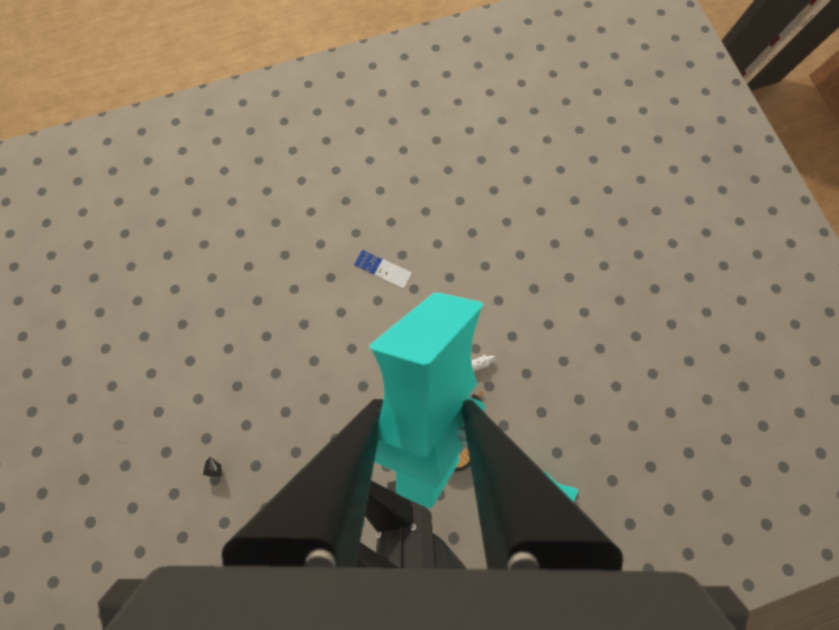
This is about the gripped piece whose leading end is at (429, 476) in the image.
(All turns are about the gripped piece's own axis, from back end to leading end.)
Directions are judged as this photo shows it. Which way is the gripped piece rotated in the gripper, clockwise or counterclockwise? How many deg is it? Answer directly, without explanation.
Clockwise, 28 degrees
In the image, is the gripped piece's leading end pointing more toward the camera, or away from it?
Away
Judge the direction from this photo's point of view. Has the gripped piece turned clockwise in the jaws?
Yes
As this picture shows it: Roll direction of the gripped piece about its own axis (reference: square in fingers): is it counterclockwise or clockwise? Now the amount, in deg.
Clockwise, 28 degrees
